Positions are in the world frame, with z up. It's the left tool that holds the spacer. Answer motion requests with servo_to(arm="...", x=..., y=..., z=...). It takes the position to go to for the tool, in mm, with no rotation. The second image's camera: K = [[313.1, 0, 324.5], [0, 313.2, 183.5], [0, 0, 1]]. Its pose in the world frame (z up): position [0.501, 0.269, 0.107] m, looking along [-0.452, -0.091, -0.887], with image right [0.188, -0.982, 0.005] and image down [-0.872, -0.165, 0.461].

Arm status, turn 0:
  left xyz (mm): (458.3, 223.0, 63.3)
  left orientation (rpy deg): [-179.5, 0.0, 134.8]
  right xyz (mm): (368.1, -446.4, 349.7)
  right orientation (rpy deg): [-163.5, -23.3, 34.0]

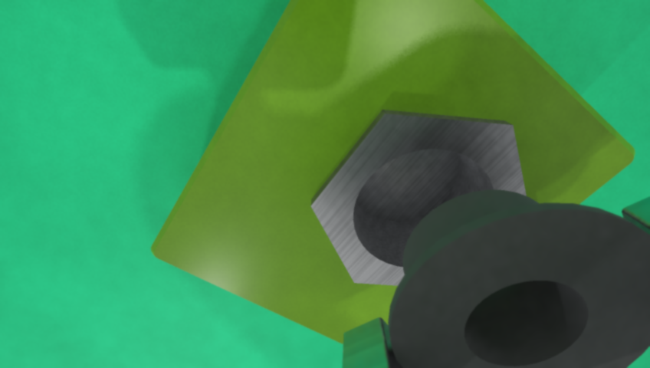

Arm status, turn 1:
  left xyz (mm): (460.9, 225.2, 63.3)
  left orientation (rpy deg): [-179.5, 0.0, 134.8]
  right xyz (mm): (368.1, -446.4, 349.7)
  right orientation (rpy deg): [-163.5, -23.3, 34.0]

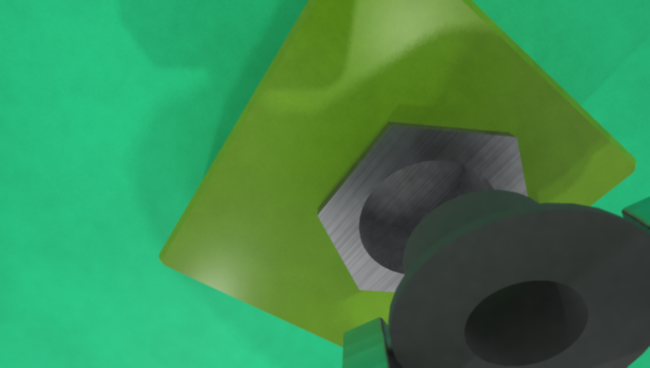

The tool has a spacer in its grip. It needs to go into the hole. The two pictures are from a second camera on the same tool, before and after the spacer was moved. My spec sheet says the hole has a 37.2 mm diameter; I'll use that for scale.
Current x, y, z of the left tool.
(460.9, 225.2, 63.3)
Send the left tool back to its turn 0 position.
servo_to(arm="left", x=458.3, y=223.0, z=63.3)
